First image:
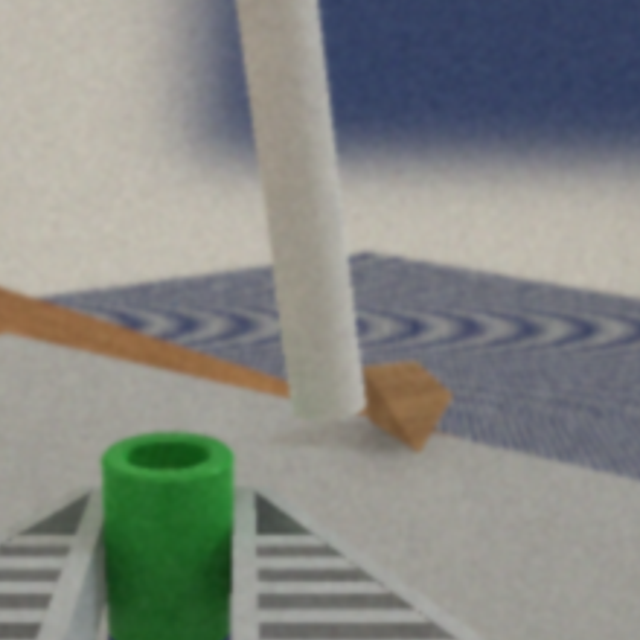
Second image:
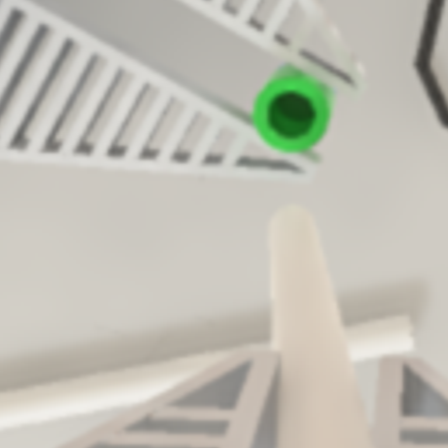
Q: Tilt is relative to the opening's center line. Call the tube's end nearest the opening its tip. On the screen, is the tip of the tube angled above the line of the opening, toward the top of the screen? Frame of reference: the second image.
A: No

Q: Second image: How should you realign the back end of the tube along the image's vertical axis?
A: Tilt it down

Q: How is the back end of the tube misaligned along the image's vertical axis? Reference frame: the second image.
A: Tilted up

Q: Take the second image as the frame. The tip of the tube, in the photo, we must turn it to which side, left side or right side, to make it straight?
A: right

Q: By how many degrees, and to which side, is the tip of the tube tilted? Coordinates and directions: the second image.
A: 6° to the left

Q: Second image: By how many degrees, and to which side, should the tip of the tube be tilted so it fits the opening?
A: 6° to the right

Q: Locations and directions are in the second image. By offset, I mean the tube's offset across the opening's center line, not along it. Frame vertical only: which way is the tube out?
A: Toward the bottom

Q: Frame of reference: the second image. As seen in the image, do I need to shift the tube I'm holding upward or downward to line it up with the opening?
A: upward

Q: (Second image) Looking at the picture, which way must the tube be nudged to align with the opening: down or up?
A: Up
